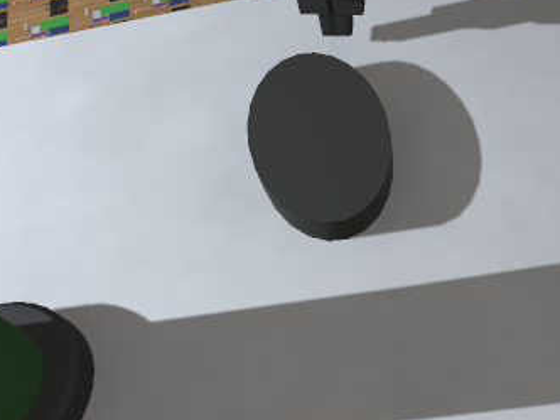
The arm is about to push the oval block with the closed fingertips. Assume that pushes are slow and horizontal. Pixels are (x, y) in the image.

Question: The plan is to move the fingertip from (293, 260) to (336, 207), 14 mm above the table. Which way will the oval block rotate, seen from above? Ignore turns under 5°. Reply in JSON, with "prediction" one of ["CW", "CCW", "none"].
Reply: {"prediction": "CCW"}
